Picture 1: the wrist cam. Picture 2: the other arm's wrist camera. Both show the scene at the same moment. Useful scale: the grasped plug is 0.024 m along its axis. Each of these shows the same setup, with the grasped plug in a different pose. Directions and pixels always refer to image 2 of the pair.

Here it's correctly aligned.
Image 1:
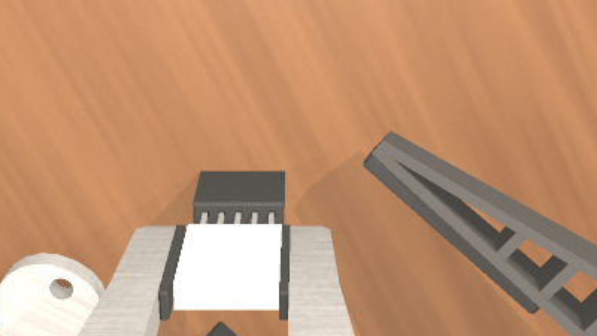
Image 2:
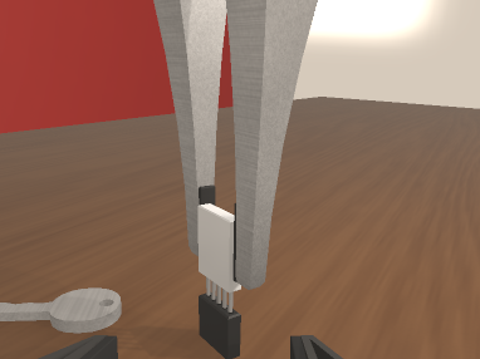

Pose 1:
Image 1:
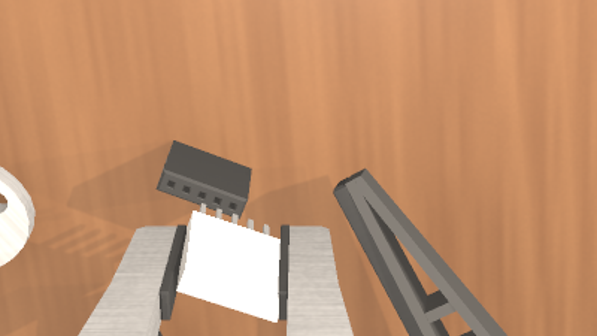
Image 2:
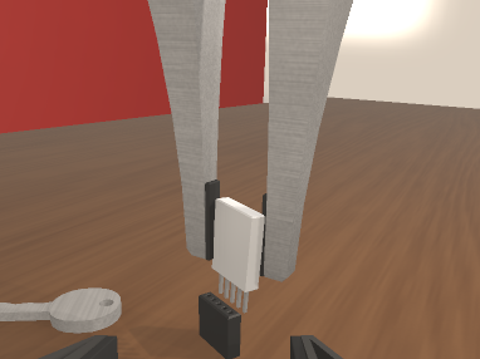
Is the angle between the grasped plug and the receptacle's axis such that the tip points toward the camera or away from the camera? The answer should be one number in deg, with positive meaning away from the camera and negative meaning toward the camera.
1
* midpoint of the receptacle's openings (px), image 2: [219, 303]
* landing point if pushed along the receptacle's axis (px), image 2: [231, 313]

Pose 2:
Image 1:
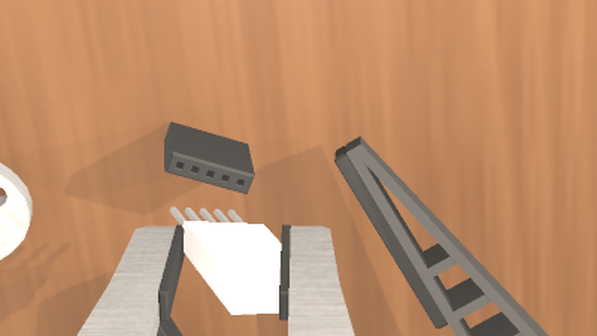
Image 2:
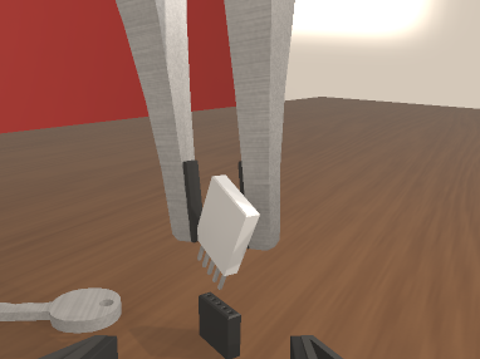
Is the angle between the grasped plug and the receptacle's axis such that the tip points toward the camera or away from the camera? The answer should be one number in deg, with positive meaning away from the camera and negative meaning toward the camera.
19
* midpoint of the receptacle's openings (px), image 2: [219, 303]
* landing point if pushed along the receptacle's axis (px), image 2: [209, 304]

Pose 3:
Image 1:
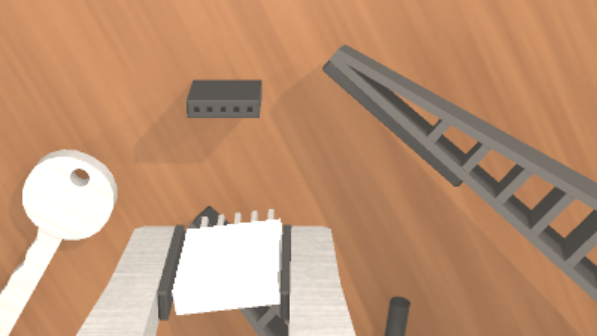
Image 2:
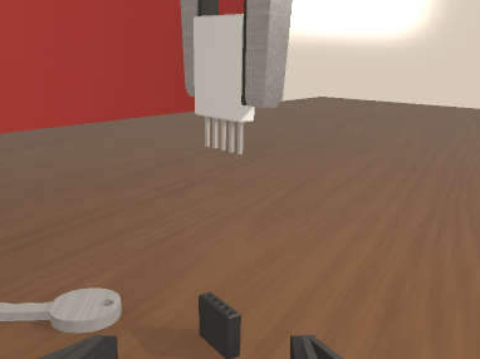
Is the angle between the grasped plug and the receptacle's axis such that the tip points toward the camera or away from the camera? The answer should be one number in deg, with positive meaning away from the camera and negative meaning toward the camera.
0
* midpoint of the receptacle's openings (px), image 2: [219, 303]
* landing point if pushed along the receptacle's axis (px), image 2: [221, 316]
